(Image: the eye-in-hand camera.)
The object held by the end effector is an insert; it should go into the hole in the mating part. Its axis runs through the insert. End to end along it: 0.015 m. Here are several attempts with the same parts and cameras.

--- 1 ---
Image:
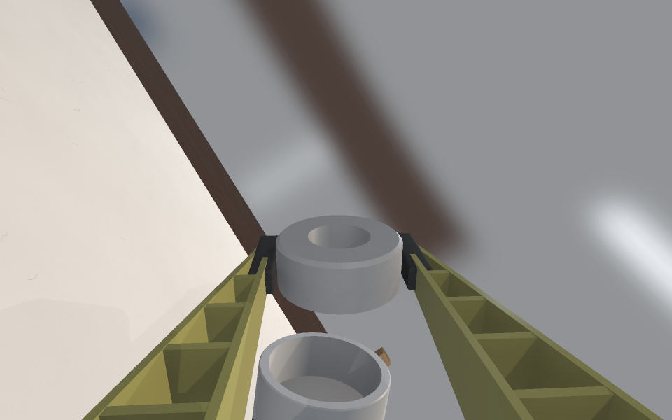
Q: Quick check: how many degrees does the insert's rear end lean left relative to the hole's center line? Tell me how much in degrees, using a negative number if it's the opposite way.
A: 7

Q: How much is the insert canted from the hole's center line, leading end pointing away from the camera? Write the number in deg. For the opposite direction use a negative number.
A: 11

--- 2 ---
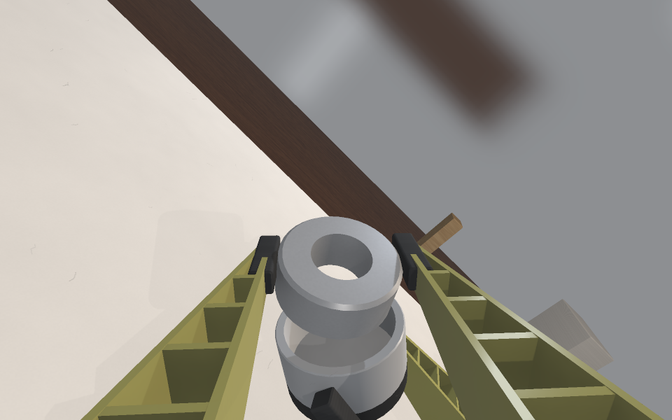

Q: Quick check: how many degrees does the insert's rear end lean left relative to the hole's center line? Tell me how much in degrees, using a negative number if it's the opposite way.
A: -15

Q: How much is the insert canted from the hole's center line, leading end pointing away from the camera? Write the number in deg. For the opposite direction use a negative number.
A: 14

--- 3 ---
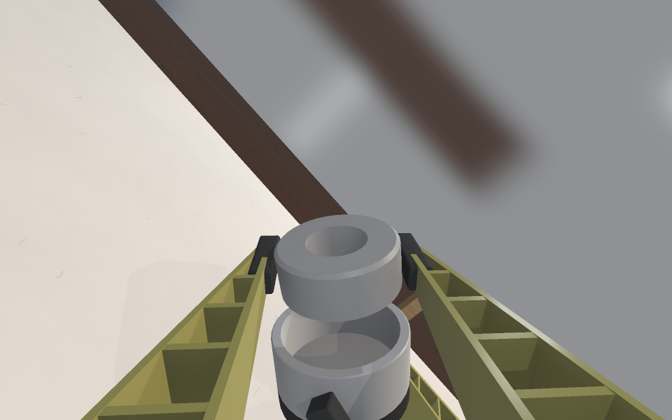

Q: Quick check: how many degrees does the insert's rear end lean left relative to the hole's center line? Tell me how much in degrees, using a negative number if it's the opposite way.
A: 3

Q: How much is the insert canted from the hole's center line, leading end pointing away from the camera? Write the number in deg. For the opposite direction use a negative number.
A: 5

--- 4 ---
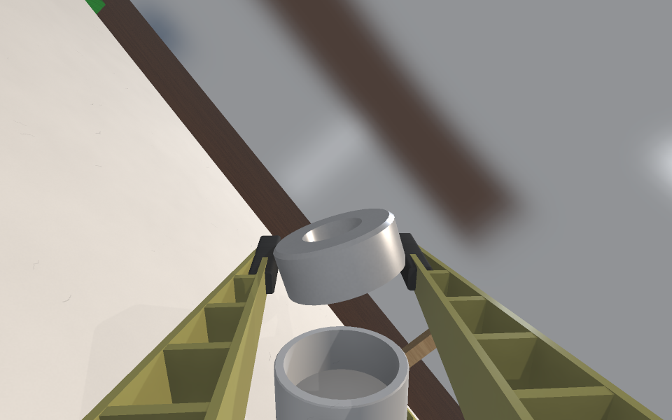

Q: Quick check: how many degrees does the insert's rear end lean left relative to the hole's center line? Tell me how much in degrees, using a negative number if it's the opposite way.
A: 17

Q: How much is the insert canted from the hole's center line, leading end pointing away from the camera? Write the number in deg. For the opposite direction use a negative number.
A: 0

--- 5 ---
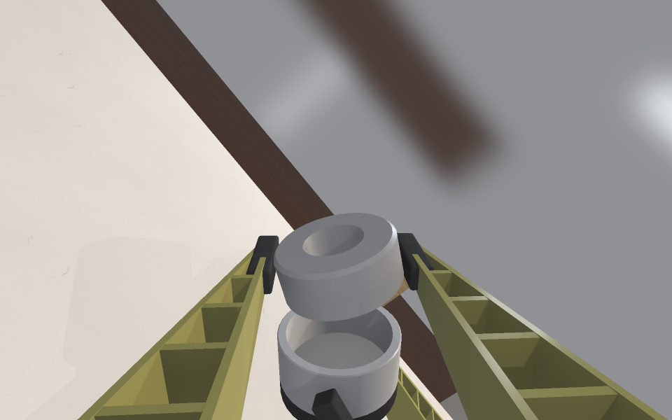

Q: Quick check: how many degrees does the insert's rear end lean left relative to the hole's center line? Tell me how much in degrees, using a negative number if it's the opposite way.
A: 13

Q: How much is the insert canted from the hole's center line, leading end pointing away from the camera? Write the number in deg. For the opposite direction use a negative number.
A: 2

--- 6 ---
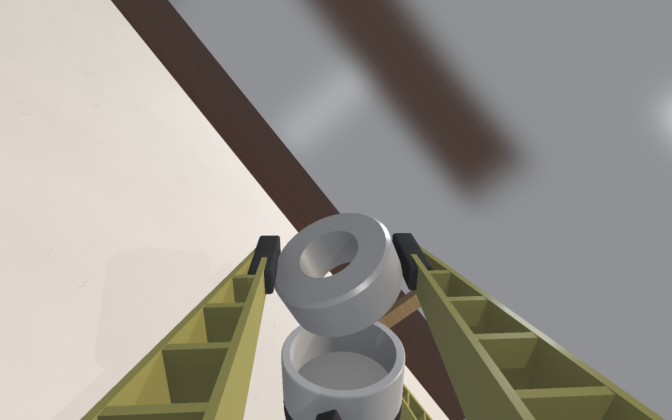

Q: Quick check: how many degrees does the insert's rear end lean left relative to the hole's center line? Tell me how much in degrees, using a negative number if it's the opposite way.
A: 21

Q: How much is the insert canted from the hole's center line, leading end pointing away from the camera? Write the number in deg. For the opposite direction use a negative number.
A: 19

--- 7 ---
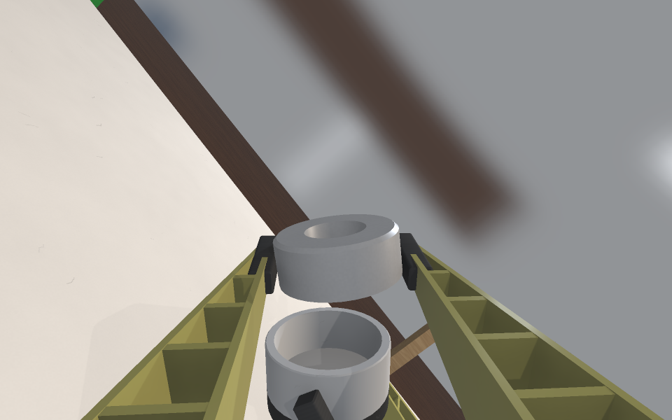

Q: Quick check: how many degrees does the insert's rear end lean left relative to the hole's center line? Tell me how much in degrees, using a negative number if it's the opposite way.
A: 7

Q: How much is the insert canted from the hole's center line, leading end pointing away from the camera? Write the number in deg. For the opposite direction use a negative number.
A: -1
